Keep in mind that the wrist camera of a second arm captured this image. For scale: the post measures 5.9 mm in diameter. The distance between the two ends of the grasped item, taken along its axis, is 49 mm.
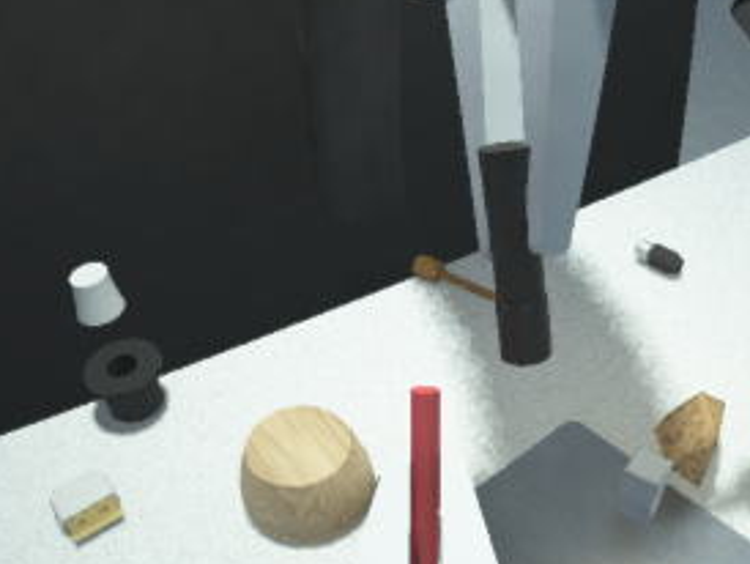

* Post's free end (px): [425, 389]
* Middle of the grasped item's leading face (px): [526, 355]
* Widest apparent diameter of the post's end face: 30 px
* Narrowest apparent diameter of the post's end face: 7 px
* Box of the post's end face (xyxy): [410, 385, 440, 392]
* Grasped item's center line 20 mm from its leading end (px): [519, 273]
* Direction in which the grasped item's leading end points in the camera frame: [0.13, 0.97, 0.23]
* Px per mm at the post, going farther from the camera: 1.3
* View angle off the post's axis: 76 deg
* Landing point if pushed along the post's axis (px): [526, 362]
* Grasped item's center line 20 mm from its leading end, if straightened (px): [527, 269]

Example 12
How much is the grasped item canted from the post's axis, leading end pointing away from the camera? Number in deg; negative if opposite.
14

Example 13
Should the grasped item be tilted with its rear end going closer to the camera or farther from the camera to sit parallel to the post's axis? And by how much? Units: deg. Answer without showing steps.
14 deg farther

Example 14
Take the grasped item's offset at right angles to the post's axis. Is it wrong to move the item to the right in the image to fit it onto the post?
Yes

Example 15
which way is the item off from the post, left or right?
right

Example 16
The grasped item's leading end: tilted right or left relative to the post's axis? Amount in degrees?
6 deg right

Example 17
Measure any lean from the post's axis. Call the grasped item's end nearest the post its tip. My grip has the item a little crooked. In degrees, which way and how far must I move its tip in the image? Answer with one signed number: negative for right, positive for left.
6°

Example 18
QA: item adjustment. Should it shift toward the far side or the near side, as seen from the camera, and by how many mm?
Near side, 27 mm

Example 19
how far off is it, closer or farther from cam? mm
farther, 27 mm
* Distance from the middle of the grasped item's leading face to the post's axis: 34 mm
